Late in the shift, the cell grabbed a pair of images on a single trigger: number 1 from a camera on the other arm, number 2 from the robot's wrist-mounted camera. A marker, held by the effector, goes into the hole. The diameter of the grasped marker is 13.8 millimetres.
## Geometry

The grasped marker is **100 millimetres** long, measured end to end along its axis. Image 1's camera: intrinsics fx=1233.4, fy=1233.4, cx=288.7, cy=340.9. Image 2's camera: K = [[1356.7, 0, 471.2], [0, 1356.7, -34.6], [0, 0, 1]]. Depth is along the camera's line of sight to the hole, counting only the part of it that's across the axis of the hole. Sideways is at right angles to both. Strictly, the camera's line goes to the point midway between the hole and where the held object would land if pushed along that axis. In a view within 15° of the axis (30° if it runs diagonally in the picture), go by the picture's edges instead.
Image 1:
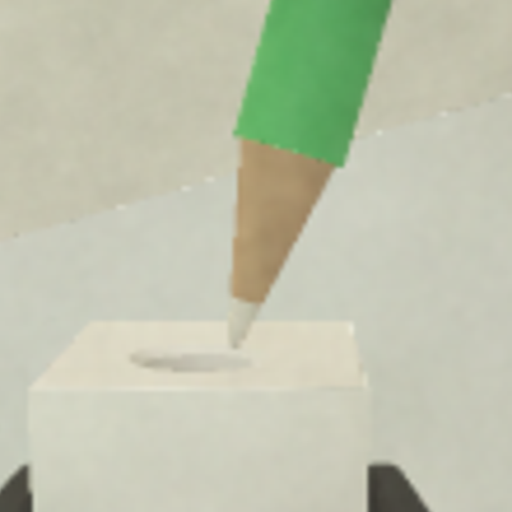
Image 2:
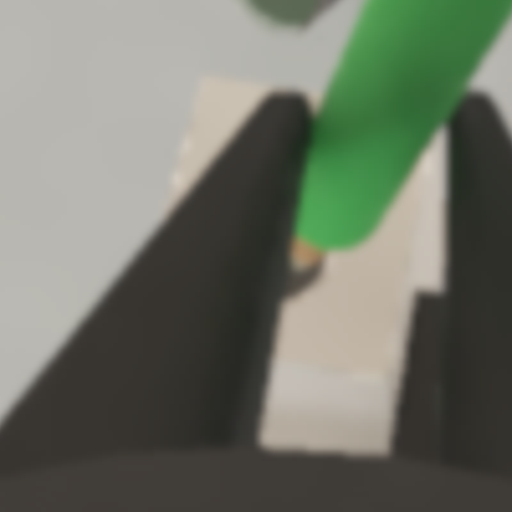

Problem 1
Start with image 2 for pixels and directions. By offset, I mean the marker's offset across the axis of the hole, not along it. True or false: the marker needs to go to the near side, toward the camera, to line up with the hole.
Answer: False
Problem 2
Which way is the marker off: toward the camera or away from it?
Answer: Toward the camera, 3.9 mm.
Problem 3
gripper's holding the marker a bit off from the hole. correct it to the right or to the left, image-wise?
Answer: to the left
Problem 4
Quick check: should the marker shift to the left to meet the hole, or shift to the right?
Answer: It should shift to the left.
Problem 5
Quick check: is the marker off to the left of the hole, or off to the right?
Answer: It's off to the right.
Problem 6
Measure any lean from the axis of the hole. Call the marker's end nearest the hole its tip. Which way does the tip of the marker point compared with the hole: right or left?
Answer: Left
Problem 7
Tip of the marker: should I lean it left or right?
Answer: Right.
